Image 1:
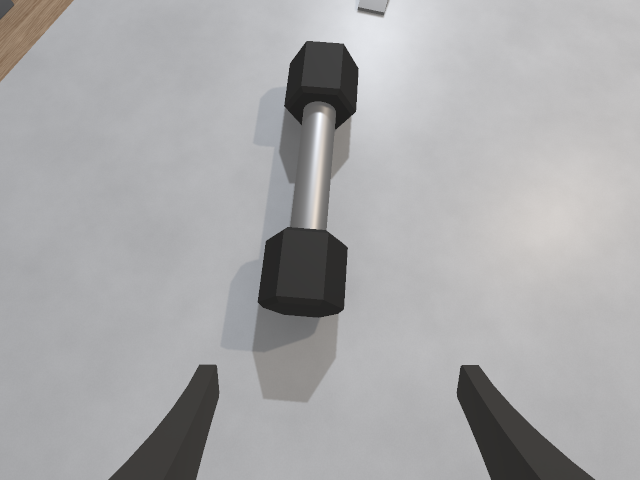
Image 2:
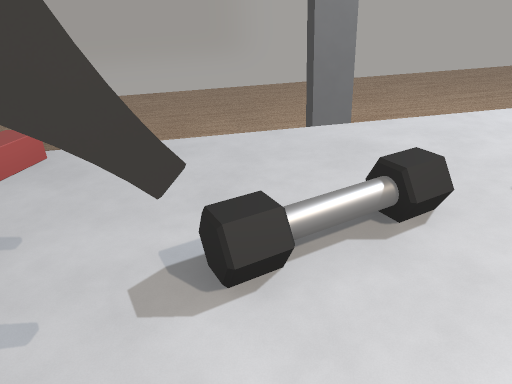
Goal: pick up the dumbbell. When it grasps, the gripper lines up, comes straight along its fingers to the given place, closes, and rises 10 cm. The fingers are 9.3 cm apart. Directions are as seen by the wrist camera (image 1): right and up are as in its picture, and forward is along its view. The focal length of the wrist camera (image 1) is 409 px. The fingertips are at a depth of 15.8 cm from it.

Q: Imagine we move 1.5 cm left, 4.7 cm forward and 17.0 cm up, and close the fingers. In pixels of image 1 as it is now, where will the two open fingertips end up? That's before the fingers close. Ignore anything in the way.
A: (210, 6) and (396, 9)

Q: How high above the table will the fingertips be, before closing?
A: 12.0 cm

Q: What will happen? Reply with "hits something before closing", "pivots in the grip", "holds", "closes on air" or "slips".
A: closes on air
